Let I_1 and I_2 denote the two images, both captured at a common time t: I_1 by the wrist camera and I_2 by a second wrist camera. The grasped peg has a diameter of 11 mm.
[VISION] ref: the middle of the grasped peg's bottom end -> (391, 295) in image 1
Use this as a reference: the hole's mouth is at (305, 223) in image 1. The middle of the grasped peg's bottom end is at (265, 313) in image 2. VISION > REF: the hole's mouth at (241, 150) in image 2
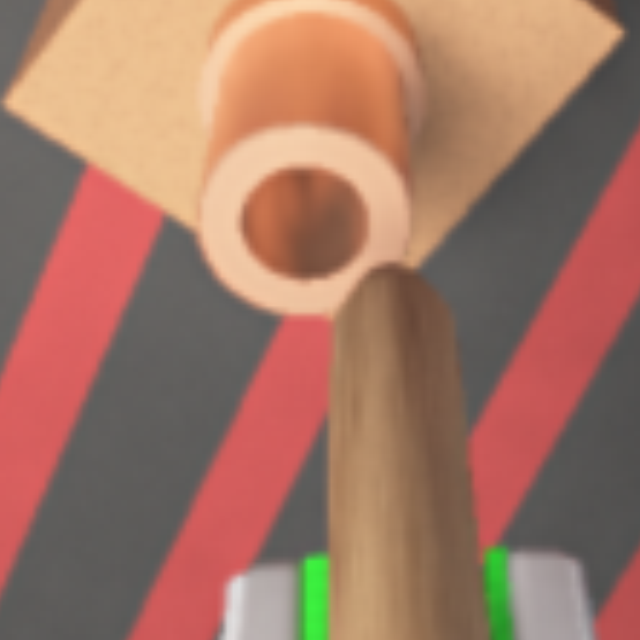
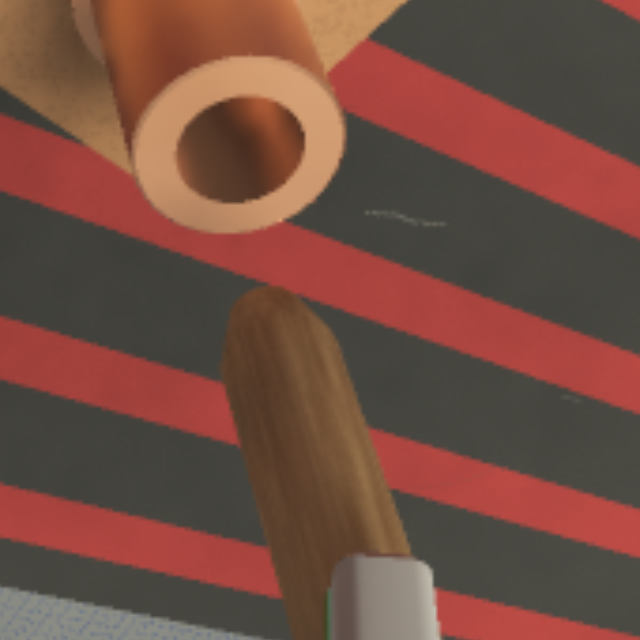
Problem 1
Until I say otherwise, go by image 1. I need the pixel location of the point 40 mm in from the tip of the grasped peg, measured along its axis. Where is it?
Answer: (406, 581)

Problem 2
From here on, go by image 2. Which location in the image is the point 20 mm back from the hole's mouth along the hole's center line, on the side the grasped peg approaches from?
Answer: (285, 282)

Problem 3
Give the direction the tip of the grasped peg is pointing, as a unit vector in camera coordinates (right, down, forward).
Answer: [-0.28, -0.66, 0.70]

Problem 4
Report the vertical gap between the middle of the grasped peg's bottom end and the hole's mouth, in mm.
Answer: 14.7 mm

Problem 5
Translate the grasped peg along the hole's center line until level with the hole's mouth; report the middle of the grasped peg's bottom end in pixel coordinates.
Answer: (234, 217)

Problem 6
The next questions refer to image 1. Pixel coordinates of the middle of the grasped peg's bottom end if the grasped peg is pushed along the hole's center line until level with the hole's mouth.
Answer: (389, 219)

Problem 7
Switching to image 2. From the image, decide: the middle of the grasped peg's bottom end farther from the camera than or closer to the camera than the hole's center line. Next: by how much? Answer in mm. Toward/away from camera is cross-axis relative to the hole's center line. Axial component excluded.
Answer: farther, 7.8 mm

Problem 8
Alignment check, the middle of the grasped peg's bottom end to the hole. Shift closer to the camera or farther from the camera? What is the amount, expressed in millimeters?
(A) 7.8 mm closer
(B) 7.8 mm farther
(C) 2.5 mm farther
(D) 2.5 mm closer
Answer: A

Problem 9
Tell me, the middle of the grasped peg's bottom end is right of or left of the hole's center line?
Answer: left

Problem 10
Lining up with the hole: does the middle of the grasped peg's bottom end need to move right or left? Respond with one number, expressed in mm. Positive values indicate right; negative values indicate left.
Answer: 2.6
